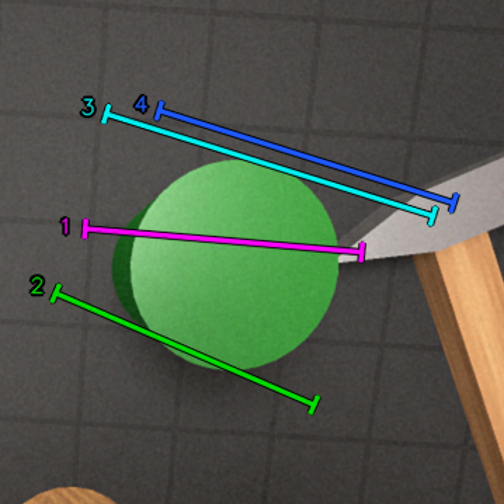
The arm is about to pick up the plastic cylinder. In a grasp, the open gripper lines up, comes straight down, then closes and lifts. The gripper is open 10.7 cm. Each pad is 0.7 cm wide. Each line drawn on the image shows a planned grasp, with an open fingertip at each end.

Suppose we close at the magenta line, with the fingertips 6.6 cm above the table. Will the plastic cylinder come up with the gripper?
Yes.
